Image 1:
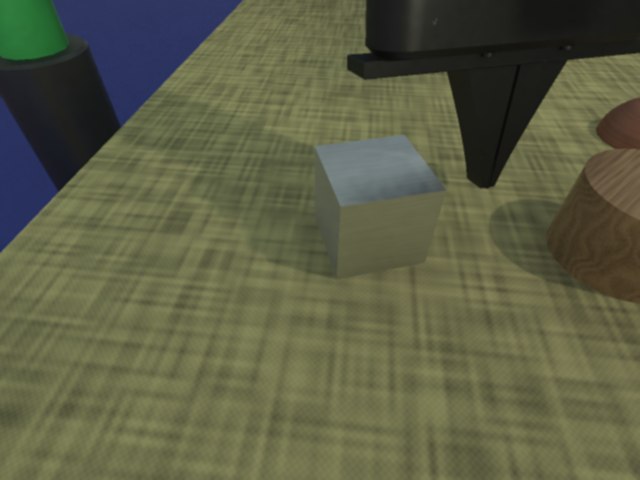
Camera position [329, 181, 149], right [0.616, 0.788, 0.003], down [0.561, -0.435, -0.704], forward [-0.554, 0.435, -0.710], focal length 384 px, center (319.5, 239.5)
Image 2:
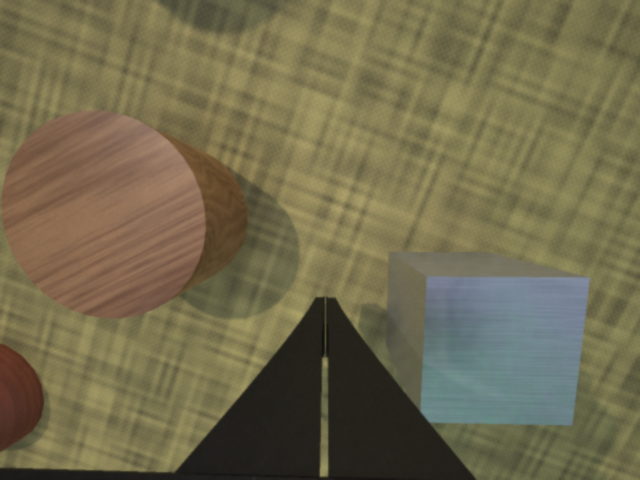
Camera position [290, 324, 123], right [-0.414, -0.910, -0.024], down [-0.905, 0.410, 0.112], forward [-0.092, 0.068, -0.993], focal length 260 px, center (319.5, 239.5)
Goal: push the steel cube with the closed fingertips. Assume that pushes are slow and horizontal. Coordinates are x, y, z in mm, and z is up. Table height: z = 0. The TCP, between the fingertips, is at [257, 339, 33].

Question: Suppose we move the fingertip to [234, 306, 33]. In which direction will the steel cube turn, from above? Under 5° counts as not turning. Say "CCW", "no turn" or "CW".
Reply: no turn
